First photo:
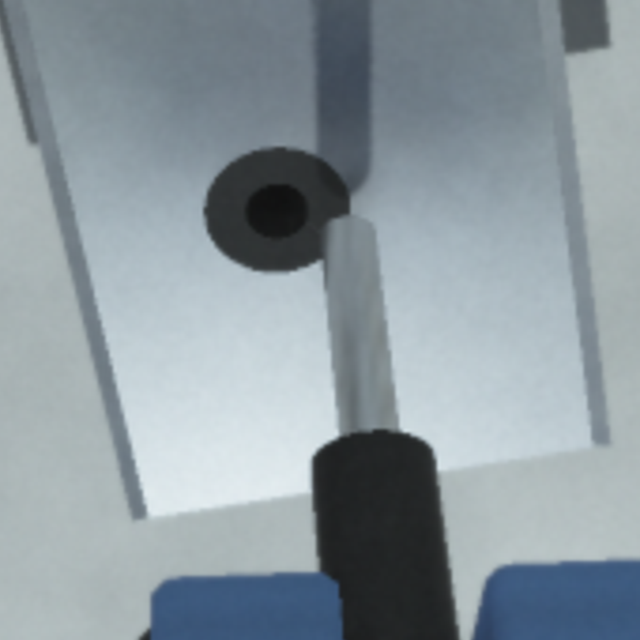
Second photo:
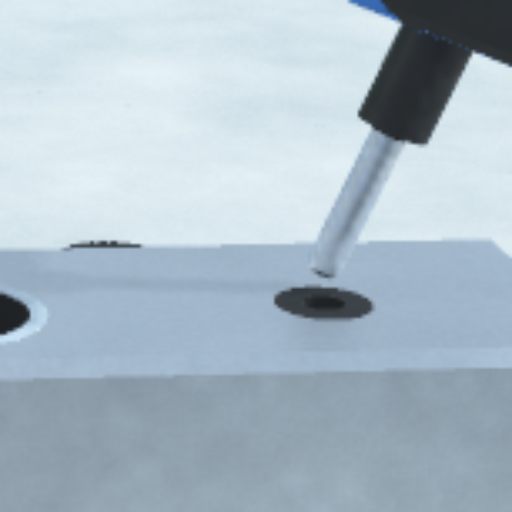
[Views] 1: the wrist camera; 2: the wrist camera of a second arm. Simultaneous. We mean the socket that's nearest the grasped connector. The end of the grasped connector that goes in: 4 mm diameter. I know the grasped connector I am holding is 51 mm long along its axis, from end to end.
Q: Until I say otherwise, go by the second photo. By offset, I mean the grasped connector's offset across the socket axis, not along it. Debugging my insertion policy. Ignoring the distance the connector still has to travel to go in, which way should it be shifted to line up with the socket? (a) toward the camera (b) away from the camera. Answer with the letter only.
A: a
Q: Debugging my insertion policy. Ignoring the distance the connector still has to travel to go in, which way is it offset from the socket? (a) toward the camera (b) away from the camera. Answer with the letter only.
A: b
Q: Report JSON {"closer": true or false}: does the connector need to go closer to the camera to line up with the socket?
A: {"closer": true}
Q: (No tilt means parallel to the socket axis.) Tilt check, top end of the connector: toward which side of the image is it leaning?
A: Right
